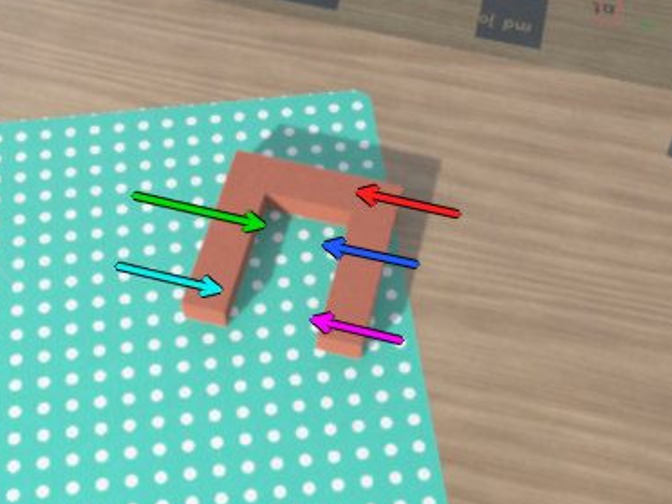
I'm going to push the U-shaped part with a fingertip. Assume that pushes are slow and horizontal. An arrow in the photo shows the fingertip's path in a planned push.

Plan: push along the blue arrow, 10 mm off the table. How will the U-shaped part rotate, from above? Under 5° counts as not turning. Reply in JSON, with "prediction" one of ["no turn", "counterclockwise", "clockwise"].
{"prediction": "no turn"}
